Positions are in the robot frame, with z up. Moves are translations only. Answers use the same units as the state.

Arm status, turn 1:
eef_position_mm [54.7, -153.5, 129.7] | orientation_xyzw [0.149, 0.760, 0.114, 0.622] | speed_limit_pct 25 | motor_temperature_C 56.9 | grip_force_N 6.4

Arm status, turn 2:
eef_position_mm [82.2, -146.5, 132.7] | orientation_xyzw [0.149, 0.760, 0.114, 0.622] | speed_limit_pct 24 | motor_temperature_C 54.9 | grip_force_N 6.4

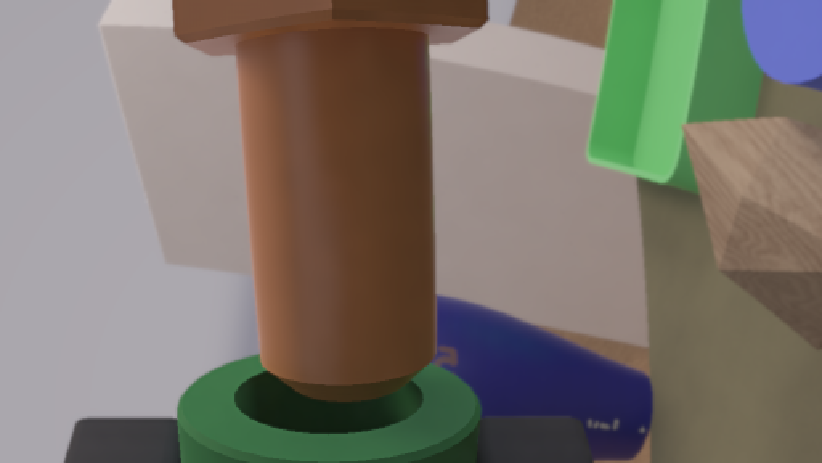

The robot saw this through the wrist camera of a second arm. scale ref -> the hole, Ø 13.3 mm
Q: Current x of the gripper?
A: 82.2
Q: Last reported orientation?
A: [0.149, 0.760, 0.114, 0.622]
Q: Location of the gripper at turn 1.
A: [54.7, -153.5, 129.7]
